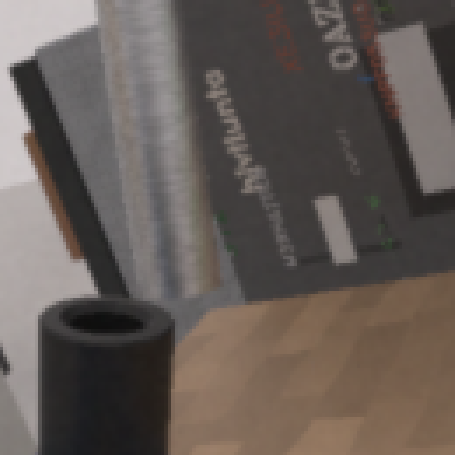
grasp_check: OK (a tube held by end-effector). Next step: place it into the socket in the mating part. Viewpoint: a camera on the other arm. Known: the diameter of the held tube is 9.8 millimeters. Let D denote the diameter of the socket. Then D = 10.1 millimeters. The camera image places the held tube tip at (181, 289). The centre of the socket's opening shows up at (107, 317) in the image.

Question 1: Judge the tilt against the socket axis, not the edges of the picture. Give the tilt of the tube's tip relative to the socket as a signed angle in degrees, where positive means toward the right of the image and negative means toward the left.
+11°
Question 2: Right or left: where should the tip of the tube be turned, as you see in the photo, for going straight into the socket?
left
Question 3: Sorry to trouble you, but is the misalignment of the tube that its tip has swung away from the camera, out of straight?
No
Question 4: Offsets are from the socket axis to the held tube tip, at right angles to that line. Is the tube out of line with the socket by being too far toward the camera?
Yes
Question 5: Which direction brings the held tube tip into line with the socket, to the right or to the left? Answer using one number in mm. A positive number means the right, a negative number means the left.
-9
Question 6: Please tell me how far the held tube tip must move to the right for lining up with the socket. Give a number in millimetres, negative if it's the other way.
-9
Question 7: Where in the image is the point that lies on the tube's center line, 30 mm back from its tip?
(142, 31)
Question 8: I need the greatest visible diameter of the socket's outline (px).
78 px
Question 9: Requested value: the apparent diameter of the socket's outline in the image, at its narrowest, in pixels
27 px
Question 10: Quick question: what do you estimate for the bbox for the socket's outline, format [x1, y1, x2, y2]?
[68, 303, 145, 331]
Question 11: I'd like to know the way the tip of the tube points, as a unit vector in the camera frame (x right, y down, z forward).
[0.15, 0.98, 0.10]
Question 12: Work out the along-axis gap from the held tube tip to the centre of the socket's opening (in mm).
8 mm
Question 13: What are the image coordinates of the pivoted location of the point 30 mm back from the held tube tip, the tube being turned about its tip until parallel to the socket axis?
(193, 28)
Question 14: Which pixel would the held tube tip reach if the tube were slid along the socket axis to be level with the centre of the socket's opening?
(178, 350)
